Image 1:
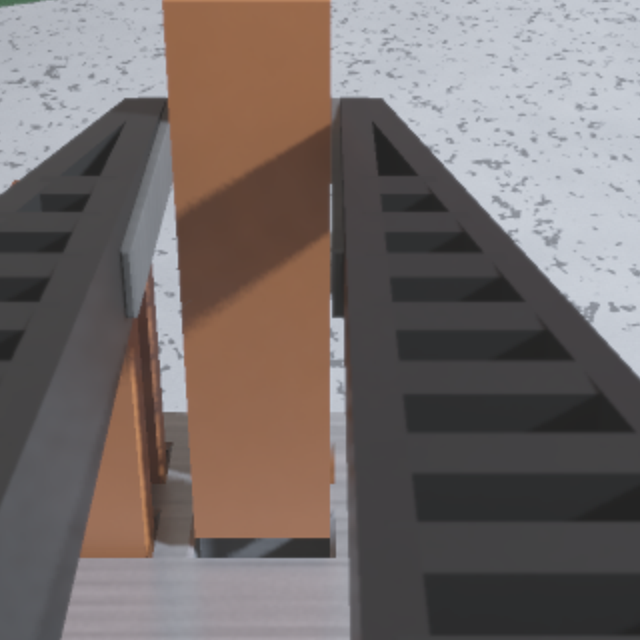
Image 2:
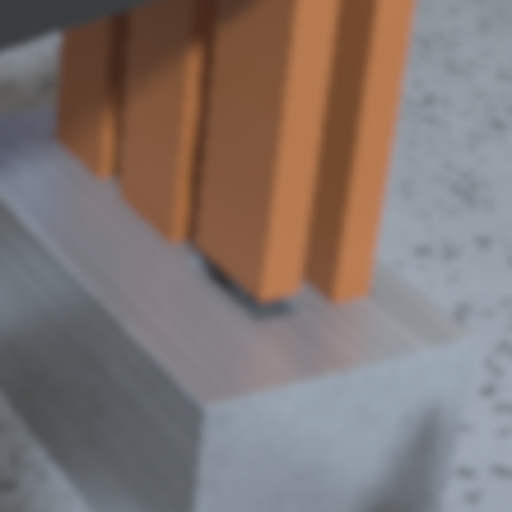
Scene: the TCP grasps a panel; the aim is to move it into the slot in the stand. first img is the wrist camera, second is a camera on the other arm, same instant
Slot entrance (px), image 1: [262, 533]
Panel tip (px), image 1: [263, 520]
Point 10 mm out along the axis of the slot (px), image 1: [261, 471]
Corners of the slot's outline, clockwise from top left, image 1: [198, 513], [330, 513], [330, 553], [192, 553]
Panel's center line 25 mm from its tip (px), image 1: [259, 357]
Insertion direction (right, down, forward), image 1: [0.00, 0.92, 0.38]
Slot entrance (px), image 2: [243, 283]
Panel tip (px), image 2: [245, 269]
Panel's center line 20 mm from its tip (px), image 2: [262, 130]
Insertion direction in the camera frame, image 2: [-0.09, 0.86, 0.50]
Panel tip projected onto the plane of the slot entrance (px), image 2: [244, 283]
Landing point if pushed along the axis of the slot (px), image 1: [264, 533]
